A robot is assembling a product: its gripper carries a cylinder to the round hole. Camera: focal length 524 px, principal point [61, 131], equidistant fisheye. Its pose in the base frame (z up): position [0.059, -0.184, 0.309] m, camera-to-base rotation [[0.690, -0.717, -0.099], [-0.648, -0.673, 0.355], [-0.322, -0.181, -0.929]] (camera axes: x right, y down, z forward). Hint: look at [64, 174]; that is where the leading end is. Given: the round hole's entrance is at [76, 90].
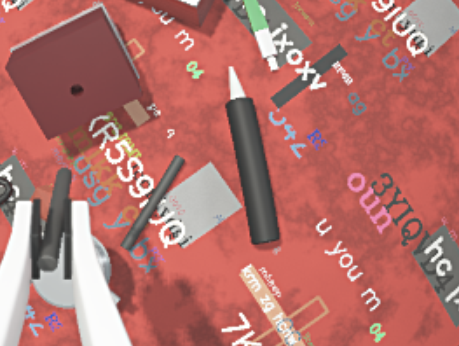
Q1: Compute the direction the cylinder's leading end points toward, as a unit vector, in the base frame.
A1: [0.27, 0.53, -0.80]
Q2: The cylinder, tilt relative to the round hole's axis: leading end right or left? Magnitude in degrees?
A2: right, 3°
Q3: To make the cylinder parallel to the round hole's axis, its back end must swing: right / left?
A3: right
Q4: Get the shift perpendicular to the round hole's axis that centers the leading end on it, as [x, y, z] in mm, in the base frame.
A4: [9.5, 2.1, 4.4]
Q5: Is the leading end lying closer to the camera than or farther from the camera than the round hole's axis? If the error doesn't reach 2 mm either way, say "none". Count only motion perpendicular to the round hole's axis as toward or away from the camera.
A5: farther
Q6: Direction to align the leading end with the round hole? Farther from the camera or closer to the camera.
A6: closer
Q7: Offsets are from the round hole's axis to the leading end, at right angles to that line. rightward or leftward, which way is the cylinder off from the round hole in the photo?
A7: leftward
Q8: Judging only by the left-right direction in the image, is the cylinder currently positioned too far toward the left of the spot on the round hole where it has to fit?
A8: Yes
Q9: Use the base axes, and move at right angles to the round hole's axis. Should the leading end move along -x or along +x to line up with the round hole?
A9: +x
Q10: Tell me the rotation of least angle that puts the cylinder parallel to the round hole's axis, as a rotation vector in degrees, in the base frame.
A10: [2, 2, 2]
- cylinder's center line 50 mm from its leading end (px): [49, 253]
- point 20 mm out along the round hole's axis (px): [76, 105]
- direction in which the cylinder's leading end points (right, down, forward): [0.10, -0.41, 0.91]
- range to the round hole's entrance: 25.9 cm
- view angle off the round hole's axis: 20°
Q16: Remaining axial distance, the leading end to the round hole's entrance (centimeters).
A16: Can't tell exactly from this far: about 4.80 to 7.50 cm. A closer look would settle it.
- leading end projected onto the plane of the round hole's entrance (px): [69, 109]
